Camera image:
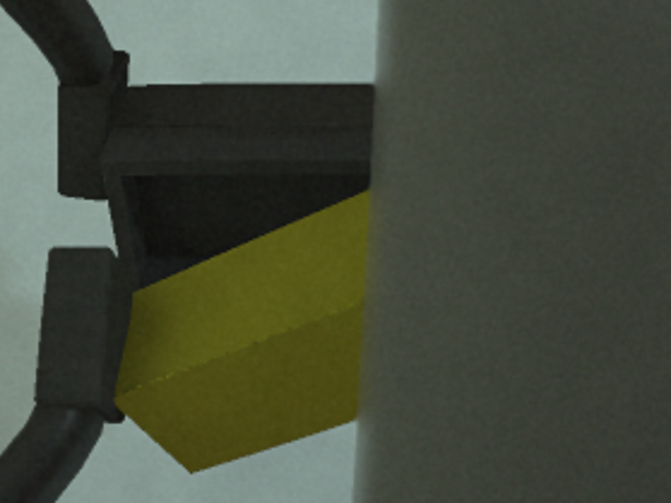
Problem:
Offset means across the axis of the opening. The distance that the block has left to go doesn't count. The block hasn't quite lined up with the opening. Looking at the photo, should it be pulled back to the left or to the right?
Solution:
It should be pulled back to the left.
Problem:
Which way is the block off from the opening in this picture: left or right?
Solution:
right
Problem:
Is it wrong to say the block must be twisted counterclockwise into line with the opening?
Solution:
Yes
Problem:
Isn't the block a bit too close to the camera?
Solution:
Yes
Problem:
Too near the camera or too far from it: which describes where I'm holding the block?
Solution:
Too near the camera.
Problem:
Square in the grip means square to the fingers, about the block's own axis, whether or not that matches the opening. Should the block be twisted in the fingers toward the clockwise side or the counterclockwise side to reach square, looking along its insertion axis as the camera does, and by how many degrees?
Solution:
the clockwise side, 30 degrees
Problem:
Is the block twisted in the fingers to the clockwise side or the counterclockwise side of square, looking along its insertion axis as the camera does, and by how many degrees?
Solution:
the counterclockwise side, 30 degrees
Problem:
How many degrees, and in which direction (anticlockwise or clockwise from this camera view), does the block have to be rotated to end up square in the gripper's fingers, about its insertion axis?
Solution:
30°, clockwise
